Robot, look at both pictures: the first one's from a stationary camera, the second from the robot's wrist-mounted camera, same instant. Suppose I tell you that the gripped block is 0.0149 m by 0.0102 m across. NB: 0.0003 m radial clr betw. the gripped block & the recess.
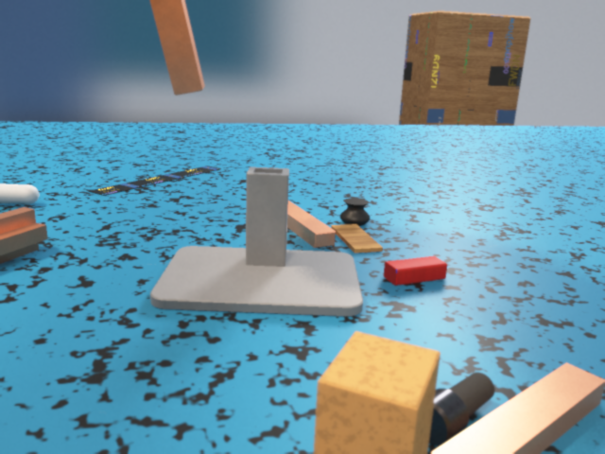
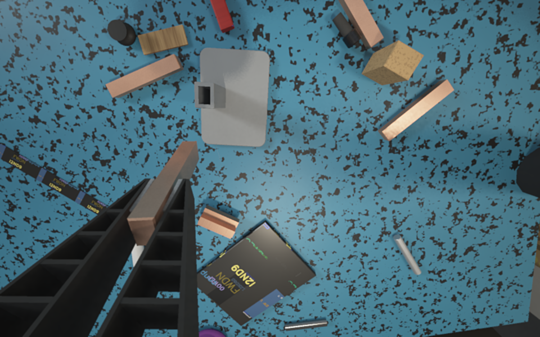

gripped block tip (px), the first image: (190, 91)
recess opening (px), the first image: (268, 170)
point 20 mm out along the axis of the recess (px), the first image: (269, 134)
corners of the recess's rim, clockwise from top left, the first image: (255, 168), (282, 169), (282, 173), (253, 172)
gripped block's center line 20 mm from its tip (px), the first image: (180, 52)
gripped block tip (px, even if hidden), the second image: (191, 150)
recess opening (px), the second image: (204, 95)
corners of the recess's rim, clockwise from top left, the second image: (198, 85), (210, 86), (210, 104), (198, 104)
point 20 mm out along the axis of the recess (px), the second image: (197, 94)
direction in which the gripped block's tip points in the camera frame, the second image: [-0.09, -0.45, 0.89]
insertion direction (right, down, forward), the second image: [0.01, -0.25, 0.97]
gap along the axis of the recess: 40.9 mm
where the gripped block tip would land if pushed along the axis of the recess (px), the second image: (206, 141)
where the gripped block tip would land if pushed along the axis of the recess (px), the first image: (191, 168)

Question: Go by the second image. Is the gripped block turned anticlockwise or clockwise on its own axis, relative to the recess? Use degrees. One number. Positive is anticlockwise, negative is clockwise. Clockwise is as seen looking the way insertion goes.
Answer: 3

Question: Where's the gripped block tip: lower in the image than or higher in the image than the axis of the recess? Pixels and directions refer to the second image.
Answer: lower

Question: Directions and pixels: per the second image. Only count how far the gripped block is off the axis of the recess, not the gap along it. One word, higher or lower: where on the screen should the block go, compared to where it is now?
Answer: higher

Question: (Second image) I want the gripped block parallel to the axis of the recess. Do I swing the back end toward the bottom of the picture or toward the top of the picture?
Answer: up

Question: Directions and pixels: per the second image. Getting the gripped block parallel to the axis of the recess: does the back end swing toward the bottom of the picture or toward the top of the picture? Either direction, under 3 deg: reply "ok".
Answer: up

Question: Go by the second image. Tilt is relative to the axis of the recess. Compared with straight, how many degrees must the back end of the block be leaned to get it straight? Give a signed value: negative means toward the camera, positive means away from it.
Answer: +4°

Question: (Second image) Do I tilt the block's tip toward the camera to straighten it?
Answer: Yes.

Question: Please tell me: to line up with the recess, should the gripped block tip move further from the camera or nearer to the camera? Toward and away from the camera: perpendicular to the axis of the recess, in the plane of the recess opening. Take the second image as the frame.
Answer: nearer

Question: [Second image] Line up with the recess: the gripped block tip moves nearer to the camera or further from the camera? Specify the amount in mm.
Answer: nearer, 8.7 mm

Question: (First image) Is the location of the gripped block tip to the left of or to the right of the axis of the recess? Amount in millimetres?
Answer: left, 41.9 mm

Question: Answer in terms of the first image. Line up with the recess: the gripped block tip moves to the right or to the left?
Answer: right
